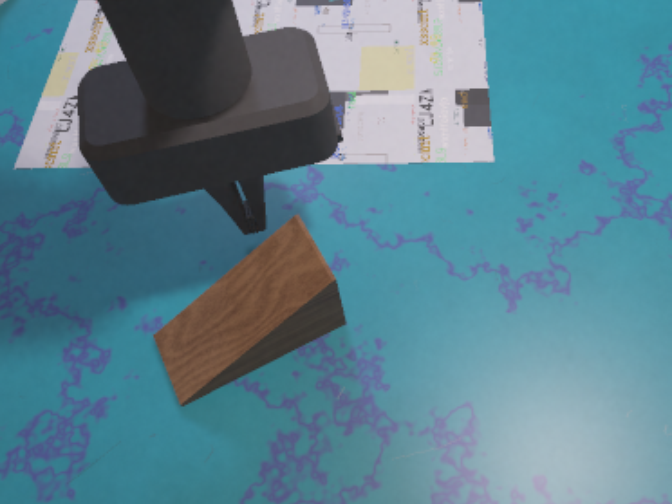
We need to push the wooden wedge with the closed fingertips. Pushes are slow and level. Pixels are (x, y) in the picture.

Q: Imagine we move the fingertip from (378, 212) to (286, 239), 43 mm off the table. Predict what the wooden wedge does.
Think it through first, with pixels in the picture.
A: In the picture, it goes mostly left.
The center of mass is at (268, 305). Projected to the push's height, it's at (257, 279).
The push's line passes above the center of mass.
Pushing left, above the center of mass, turns it counterclockwise.
Answer: It slides, and turns counterclockwise by about 10° (seen from above).
